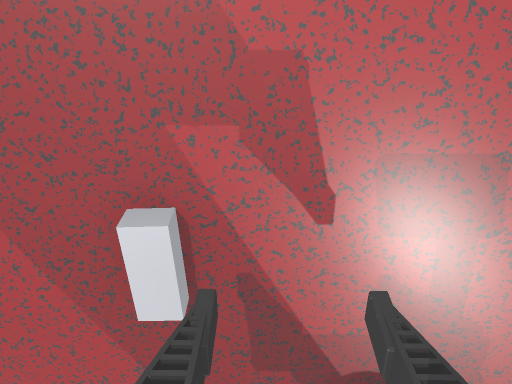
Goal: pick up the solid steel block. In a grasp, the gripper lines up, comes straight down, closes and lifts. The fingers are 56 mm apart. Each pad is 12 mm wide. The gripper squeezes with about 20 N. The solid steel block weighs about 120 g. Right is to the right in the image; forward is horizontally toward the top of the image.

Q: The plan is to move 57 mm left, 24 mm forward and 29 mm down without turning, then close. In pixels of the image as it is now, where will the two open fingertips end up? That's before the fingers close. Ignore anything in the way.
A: (83, 208) and (218, 209)

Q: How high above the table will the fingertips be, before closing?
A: 4 mm

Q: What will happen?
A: It's held firmly, and lifts cleanly.
